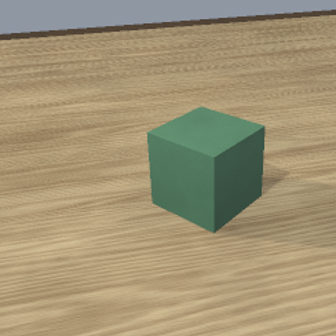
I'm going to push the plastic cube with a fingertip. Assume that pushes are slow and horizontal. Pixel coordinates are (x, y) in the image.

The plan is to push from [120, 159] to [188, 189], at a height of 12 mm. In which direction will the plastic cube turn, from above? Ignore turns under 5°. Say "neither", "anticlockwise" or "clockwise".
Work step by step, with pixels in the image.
In the image, it goes mostly right.
The center of mass is at [207, 165]. Projected to the push's height, it's at [207, 179].
The push's line passes below the center of mass.
Pushing right, below the center of mass, turns it counterclockwise.
Answer: anticlockwise
